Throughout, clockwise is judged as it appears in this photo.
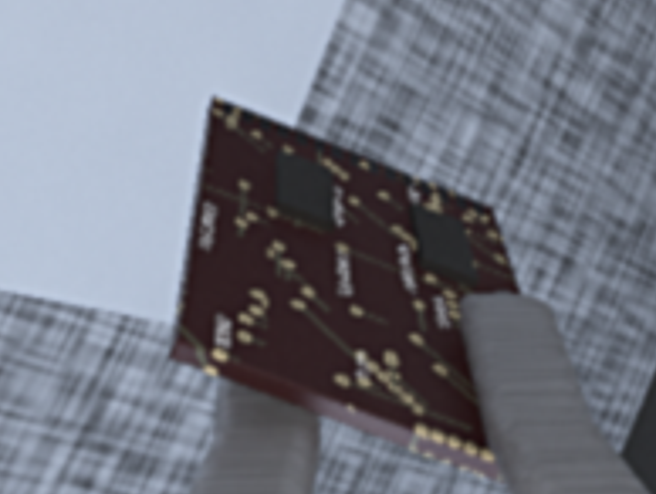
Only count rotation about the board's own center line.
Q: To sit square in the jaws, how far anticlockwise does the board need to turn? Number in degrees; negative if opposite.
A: 24.0
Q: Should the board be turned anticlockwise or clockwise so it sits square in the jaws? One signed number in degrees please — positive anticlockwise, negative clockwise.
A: 24.0
